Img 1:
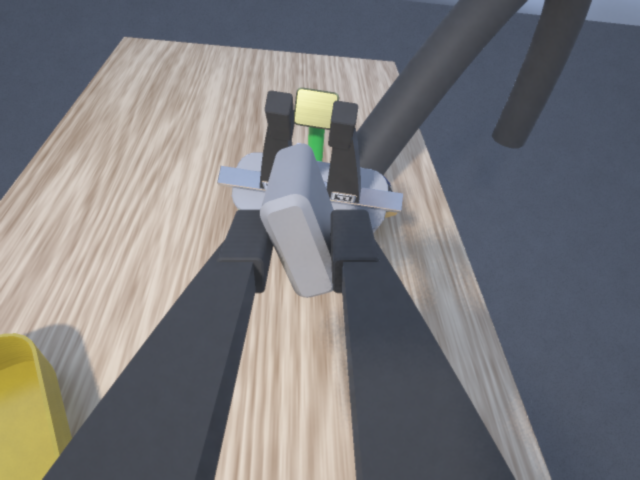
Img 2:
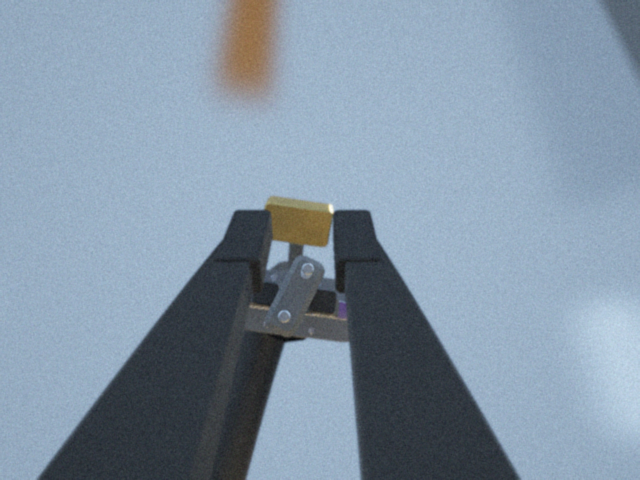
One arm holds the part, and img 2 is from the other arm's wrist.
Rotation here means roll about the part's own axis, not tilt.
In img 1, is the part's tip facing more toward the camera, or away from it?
away
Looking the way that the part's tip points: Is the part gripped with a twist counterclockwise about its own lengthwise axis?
yes
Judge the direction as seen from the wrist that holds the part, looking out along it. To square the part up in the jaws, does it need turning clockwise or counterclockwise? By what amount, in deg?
19° clockwise
